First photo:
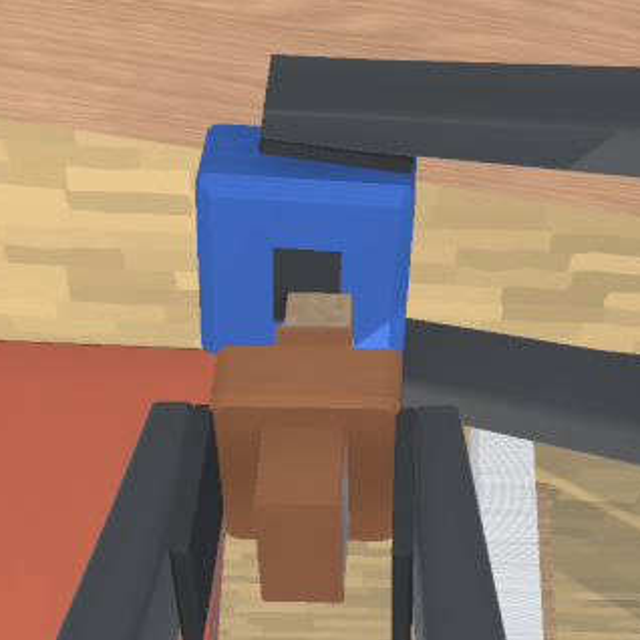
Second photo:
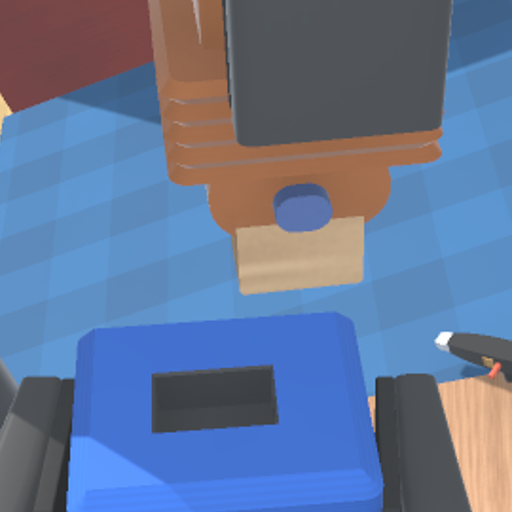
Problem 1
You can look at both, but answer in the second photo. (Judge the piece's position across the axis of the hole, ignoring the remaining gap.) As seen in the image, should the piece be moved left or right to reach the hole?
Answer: Left

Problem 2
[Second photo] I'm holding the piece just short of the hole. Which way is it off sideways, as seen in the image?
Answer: Right.

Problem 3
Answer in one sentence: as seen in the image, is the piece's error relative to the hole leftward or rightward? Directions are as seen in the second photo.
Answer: Its error is rightward.

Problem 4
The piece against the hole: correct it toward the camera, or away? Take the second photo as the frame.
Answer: away

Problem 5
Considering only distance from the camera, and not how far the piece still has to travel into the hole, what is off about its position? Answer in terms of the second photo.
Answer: It is too close to the camera

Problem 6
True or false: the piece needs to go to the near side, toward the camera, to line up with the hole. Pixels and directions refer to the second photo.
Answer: False

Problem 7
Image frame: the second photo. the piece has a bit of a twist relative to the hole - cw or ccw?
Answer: ccw
